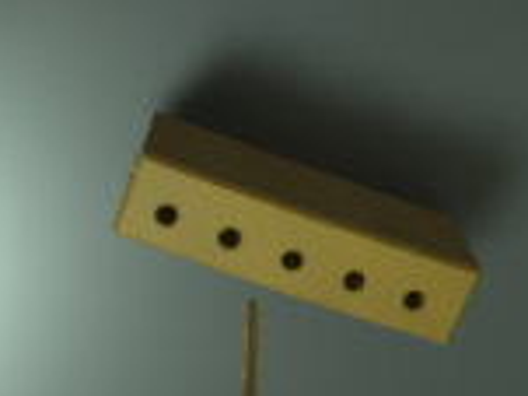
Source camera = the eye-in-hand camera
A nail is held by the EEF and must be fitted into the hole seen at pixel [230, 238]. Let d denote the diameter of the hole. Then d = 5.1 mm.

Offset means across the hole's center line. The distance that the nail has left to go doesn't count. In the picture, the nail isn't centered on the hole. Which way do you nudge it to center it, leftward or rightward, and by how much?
Leftward, 4.6 mm
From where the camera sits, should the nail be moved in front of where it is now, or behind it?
behind
